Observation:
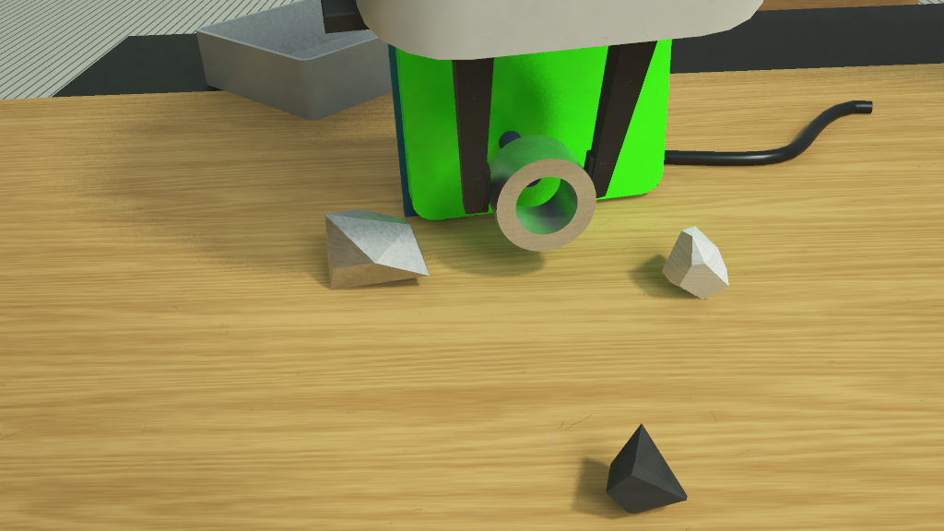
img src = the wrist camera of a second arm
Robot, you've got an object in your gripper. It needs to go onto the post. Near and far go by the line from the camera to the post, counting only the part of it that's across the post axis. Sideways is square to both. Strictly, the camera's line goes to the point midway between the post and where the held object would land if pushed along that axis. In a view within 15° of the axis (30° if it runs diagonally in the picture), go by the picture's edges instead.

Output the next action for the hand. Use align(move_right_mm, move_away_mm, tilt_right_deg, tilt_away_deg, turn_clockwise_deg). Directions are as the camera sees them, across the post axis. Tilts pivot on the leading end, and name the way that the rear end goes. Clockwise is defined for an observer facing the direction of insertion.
align(0.2, -0.8, 0, 0, 0)
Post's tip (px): (530, 177)
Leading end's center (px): (531, 179)
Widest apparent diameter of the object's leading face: 97 px
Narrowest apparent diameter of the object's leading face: 85 px
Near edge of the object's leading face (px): (509, 141)
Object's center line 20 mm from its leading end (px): (546, 205)
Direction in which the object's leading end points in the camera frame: [-0.18, -0.49, 0.86]
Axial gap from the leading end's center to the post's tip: 0 mm
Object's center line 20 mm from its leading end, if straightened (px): (546, 205)
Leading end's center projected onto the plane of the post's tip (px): (531, 179)
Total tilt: 0°
